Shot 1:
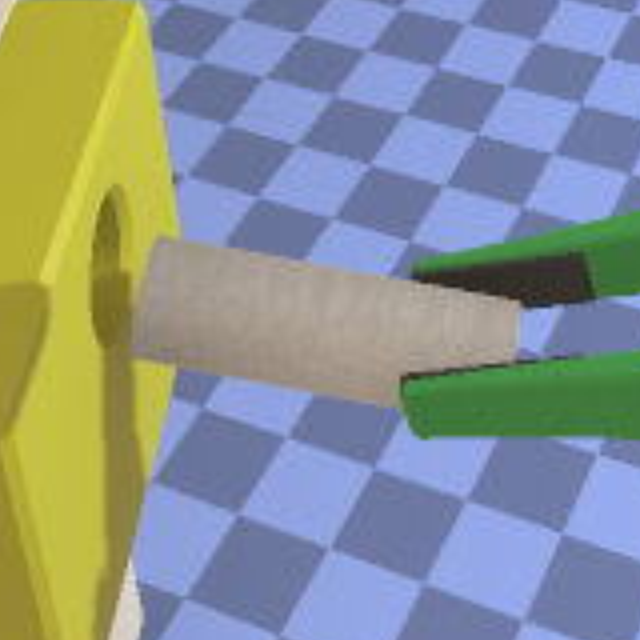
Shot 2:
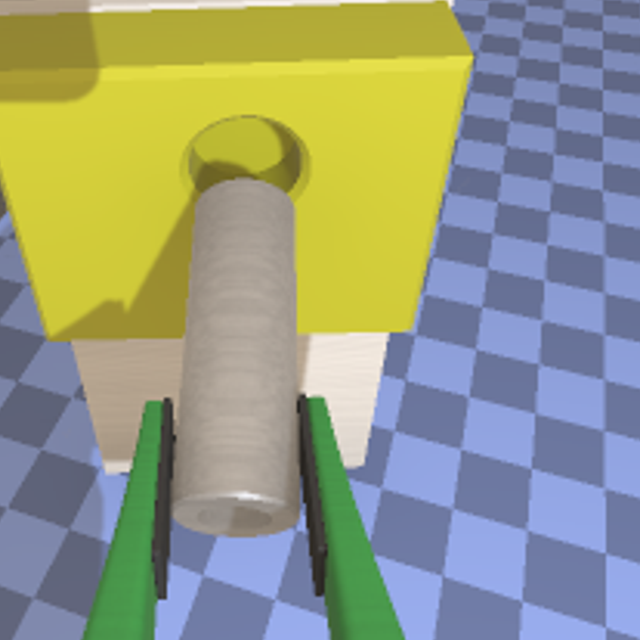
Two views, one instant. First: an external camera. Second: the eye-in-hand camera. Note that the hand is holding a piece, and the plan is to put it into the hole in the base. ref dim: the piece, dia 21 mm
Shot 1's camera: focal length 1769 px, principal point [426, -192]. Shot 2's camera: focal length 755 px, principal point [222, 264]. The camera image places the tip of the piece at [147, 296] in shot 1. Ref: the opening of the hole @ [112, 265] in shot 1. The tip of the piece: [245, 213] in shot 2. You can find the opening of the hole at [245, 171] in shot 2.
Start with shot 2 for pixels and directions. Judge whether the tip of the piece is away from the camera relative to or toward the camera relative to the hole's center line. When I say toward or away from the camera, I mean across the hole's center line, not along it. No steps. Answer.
Away
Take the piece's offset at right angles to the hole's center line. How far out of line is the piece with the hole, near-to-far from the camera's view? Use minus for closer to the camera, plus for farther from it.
+6.8 mm
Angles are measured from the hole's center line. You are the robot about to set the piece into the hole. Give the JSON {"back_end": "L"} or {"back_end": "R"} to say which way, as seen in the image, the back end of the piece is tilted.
{"back_end": "L"}
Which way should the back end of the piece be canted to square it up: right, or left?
It should be canted right.
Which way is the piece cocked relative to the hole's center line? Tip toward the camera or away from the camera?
Toward
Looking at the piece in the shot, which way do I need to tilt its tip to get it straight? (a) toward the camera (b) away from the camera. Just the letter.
b
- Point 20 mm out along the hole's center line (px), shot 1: [227, 267]
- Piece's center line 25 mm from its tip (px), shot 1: [289, 322]
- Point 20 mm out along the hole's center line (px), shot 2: [249, 236]
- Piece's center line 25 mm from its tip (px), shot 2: [241, 313]
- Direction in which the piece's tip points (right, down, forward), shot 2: [0.04, -0.81, 0.59]
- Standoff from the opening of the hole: 5.3 mm
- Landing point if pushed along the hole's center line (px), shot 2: [244, 197]
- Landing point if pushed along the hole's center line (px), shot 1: [116, 295]
